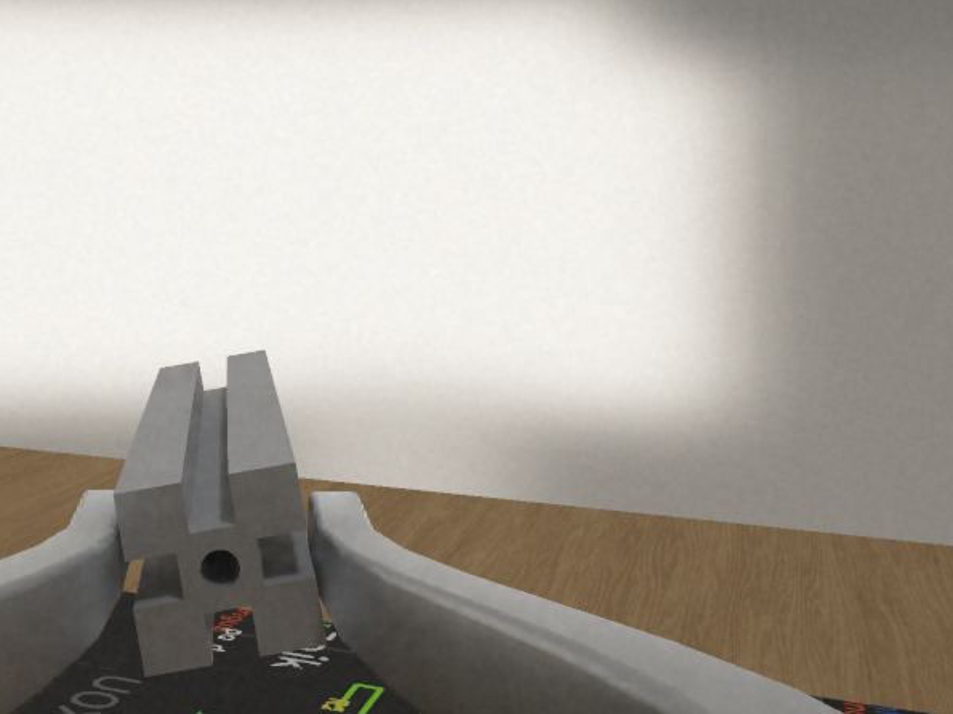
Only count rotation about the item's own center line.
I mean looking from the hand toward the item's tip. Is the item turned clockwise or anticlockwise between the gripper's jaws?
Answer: anticlockwise
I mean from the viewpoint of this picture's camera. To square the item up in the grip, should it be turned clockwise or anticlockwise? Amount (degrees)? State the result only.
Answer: 10.4 degrees clockwise
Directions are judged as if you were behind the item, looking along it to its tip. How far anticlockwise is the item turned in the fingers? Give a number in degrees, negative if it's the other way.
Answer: 10.4
